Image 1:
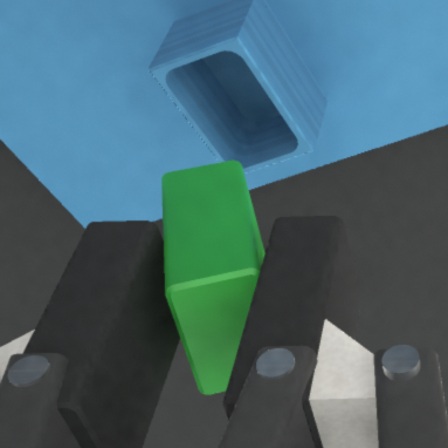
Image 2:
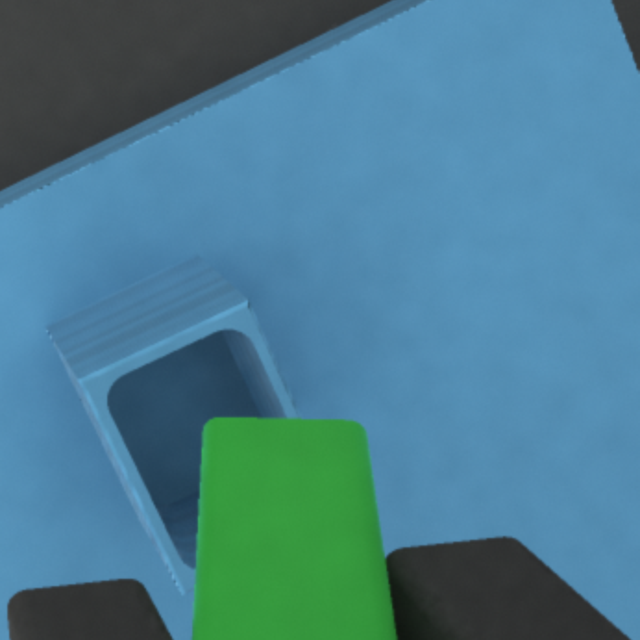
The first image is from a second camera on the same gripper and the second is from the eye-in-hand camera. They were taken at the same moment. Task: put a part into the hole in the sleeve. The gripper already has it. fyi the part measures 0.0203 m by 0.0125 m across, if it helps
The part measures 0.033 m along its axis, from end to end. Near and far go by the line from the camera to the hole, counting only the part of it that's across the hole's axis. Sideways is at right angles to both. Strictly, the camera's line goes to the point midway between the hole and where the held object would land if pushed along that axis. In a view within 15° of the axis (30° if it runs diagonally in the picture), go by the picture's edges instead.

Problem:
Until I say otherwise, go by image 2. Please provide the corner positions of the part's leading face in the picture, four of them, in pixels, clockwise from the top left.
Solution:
(210, 419), (358, 423), (361, 623), (220, 614)
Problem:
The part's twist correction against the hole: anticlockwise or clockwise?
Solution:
The twist correction is anticlockwise.
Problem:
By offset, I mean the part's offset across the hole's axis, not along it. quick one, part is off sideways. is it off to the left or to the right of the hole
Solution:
to the left
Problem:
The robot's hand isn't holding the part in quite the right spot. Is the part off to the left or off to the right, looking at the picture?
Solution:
It's off to the left.
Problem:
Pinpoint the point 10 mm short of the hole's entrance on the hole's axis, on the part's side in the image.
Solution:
(248, 494)
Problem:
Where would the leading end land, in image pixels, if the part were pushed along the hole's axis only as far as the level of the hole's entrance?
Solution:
(199, 413)
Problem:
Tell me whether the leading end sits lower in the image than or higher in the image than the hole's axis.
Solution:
higher
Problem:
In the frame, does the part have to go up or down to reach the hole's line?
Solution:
It has to go down in the frame.
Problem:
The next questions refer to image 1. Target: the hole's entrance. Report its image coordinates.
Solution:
(233, 112)
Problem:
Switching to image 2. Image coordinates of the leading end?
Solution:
(286, 522)
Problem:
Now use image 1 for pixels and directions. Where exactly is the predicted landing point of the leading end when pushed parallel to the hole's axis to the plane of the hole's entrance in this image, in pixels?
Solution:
(246, 131)
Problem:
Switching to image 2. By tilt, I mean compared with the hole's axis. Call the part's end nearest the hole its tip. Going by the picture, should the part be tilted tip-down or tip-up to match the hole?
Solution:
tip-down
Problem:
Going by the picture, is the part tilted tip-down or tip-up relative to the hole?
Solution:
tip-up
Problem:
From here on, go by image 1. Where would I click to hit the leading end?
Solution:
(215, 216)
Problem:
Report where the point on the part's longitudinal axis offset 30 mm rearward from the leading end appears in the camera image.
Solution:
(228, 325)
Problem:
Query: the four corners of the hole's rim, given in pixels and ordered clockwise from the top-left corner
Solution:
(158, 74), (234, 46), (303, 148), (233, 172)
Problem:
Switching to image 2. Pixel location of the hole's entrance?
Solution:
(215, 452)
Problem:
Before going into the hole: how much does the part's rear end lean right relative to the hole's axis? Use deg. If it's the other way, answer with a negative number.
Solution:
-17
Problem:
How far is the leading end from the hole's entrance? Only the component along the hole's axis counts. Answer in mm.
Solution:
24.6 mm
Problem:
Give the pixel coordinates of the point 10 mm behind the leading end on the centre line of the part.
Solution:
(289, 594)
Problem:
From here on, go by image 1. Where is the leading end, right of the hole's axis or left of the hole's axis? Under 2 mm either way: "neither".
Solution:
right
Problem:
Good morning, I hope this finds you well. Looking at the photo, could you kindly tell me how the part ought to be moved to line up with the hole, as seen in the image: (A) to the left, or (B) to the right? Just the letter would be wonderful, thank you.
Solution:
A
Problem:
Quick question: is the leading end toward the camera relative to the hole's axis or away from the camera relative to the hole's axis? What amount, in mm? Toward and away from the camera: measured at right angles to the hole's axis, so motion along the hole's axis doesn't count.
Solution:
away, 3.1 mm
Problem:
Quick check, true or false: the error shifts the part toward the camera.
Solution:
False
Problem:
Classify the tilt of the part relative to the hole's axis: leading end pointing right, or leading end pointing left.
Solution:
left
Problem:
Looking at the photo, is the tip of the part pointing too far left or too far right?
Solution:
It's pointing too far left.
